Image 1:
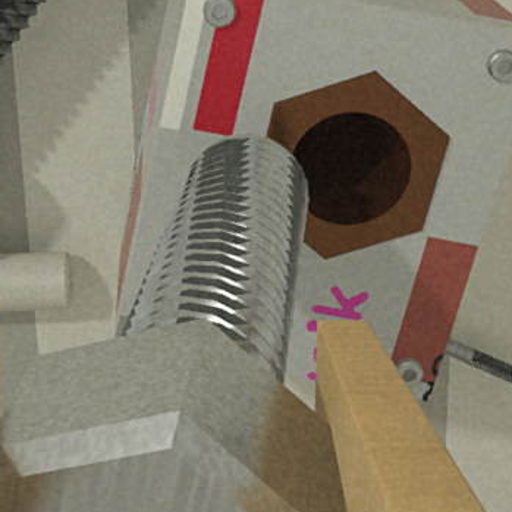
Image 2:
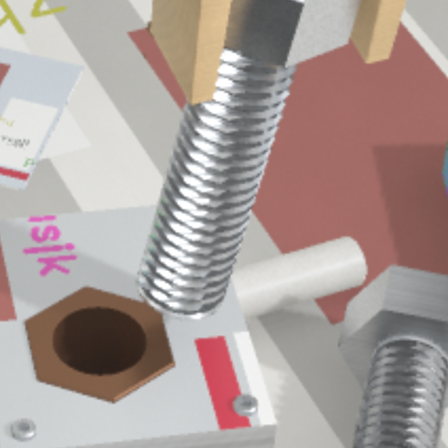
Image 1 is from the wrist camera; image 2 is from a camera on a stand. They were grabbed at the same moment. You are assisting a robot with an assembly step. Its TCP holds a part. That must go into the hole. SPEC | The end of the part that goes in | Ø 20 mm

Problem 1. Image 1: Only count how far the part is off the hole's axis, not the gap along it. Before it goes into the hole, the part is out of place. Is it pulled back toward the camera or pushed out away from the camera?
Pulled back

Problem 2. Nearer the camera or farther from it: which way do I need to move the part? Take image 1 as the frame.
Farther from it.

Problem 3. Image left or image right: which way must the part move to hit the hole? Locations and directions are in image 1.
Image right

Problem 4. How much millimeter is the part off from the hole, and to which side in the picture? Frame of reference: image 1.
16.9 mm to the left

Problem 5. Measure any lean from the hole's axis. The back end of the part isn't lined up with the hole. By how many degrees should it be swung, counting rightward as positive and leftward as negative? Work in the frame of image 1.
+10°
